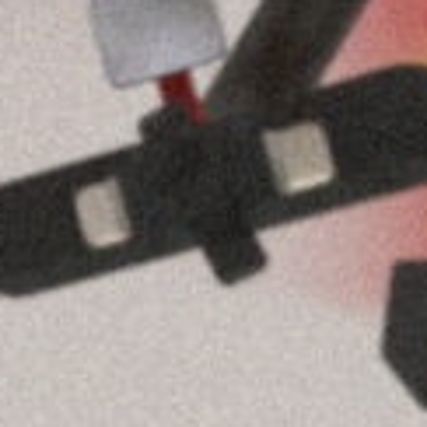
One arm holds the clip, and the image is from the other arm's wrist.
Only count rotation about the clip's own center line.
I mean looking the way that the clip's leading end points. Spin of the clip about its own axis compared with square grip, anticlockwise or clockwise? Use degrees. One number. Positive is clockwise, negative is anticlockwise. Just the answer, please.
+12
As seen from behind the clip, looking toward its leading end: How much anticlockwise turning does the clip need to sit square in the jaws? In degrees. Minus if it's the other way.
+12
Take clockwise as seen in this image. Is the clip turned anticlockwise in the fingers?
Yes
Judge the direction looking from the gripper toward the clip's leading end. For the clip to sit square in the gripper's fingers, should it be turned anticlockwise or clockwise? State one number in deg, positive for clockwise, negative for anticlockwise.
-12
